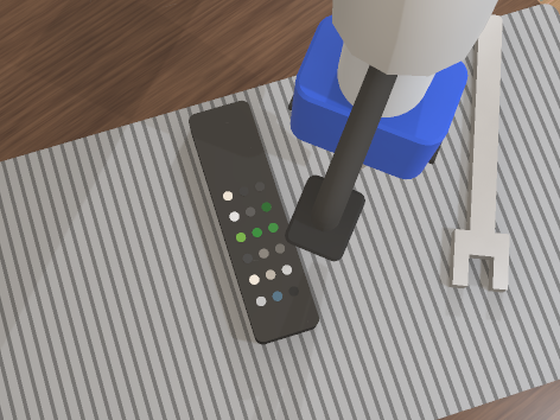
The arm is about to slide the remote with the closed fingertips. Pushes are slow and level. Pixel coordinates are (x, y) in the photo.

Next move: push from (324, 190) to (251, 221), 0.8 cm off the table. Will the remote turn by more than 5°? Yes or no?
No
